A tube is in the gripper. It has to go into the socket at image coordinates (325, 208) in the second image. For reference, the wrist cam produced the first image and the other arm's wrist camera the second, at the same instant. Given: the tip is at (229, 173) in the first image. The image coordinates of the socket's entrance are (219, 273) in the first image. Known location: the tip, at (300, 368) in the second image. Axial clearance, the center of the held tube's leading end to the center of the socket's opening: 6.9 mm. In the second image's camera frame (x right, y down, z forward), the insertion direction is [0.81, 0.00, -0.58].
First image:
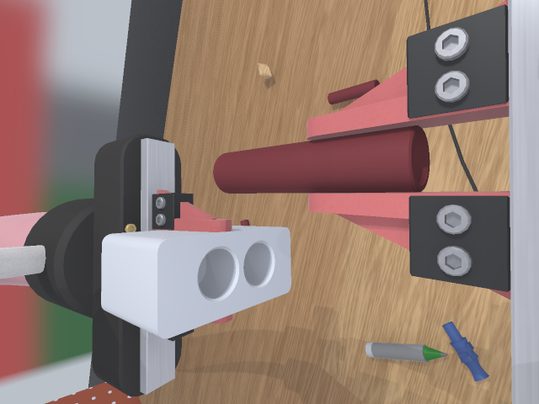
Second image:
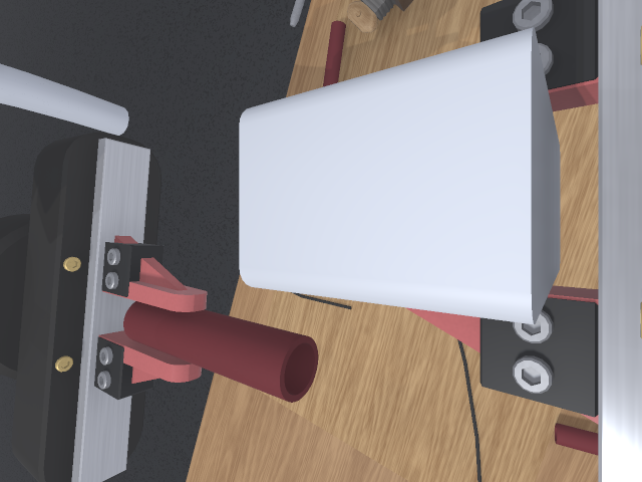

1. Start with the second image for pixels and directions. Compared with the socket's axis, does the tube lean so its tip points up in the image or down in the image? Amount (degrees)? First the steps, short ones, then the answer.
Tip at (300, 368)
50 mm back along its center line: (174, 328)
If it were straight, that would be at (179, 333)
The difference has a component of 5.6 px up in the image
At about 3.27 px/mm, that's 5.6 / 3.27 = 1.7 mm
Its back end leans asin(1.7 / 50) = 2° that way, so its tip points down in the image
=> 2 degrees down
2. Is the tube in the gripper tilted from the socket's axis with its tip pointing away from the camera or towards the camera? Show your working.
Tip at (300, 368)
50 mm back along its center line: (174, 328)
If it were straight, that would be at (179, 333)
The difference has a component of 6.0 px towards the camera
At about 2.79 px/mm, that's 6.0 / 2.79 = 2.2 mm
Its back end leans asin(2.2 / 50) = 3° that way, so its tip points away from the camera
=> away
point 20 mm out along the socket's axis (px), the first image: (258, 280)
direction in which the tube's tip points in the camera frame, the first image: [-0.75, 0.01, 0.67]
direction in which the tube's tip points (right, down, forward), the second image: [0.83, 0.04, -0.55]
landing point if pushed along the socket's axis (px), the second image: (323, 375)
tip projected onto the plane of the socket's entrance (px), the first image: (217, 174)
